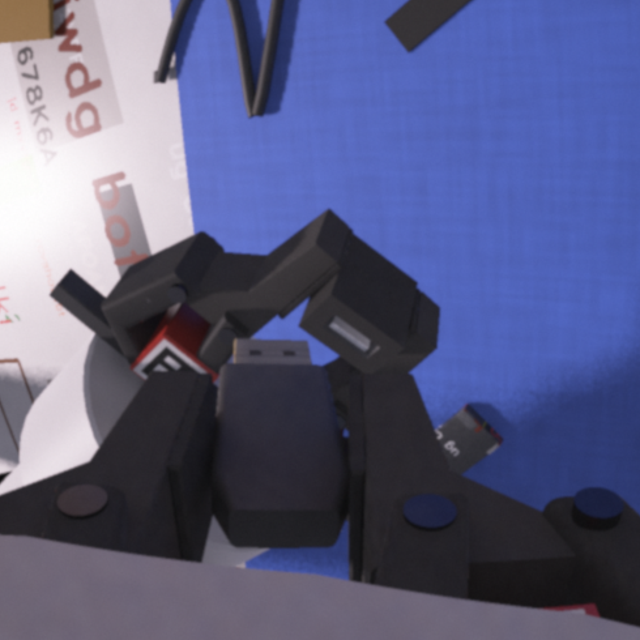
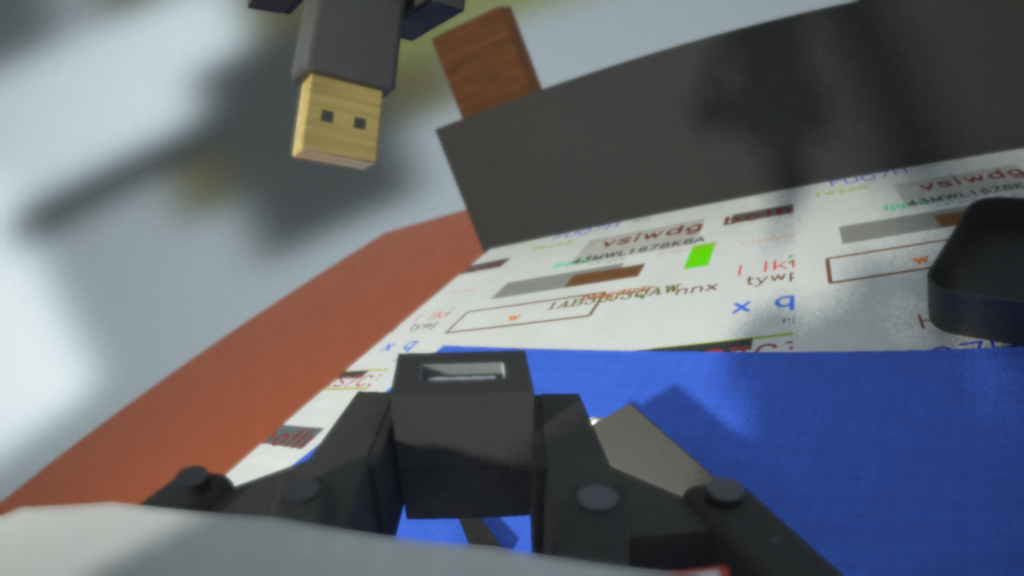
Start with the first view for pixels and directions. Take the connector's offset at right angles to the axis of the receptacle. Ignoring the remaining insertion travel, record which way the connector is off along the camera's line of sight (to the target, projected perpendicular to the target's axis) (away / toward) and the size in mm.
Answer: Toward, 17 mm
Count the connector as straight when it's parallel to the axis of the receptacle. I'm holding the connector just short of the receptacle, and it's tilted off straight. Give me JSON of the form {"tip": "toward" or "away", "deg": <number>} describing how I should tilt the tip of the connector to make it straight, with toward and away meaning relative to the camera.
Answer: {"tip": "toward", "deg": 23}
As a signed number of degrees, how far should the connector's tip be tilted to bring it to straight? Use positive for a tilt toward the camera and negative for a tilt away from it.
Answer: +23°
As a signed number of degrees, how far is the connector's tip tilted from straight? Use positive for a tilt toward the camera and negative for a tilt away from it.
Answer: -23°
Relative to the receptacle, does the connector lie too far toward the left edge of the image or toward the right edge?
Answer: It lies too far toward the left edge.
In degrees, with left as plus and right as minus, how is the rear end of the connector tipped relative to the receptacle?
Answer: -12°
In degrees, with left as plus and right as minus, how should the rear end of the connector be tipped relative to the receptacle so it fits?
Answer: +12°
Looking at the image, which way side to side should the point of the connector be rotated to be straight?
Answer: Right
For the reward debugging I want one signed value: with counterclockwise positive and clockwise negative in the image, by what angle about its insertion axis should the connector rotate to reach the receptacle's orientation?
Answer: -34°
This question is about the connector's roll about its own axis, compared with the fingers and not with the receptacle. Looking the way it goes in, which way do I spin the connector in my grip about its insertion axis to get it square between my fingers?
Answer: Counterclockwise
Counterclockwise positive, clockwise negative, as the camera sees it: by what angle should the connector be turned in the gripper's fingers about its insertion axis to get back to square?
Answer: 3°
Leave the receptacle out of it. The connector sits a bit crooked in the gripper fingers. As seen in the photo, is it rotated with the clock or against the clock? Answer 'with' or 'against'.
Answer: with
